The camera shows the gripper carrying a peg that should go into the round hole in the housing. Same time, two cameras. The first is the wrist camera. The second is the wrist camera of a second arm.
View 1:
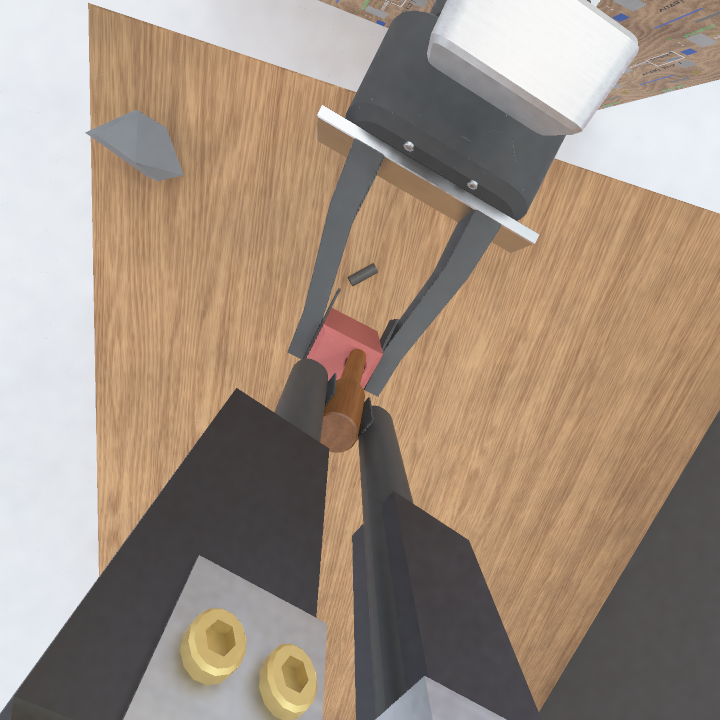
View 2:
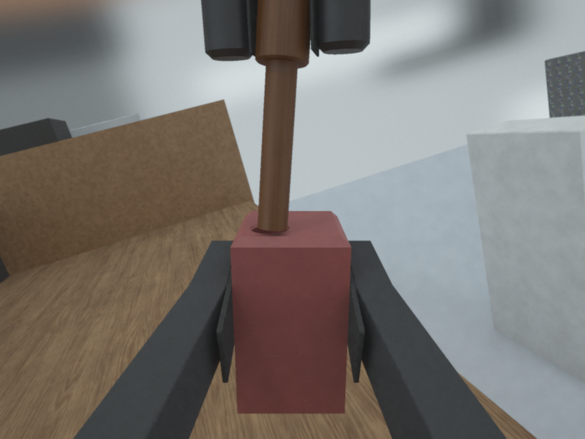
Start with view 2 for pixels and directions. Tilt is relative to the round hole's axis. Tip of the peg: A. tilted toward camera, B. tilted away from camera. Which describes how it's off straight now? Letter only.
A
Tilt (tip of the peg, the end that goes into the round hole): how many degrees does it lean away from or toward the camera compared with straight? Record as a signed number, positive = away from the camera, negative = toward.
-5°
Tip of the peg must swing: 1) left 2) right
2
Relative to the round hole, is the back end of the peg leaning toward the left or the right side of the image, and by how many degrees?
Toward the right side, 4 degrees
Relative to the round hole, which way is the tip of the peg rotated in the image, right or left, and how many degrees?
Left, 4 degrees
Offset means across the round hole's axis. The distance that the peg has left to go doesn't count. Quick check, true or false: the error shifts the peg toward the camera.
True
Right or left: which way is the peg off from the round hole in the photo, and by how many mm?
Right, 0.8 mm
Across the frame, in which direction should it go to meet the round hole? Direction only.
left
